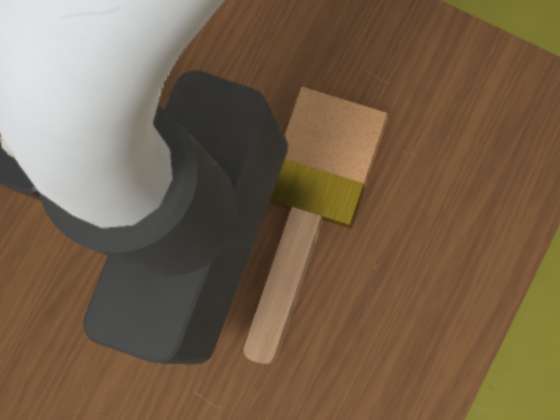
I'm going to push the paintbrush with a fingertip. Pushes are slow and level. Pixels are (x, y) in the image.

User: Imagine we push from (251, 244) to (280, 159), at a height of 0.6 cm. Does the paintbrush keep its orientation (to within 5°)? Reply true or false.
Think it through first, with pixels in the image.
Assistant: In the image, it goes mostly up.
The center of mass is at (311, 203).
The push's line passes left of the center of mass.
Pushing up, left of the center of mass, turns it clockwise.
Answer: false
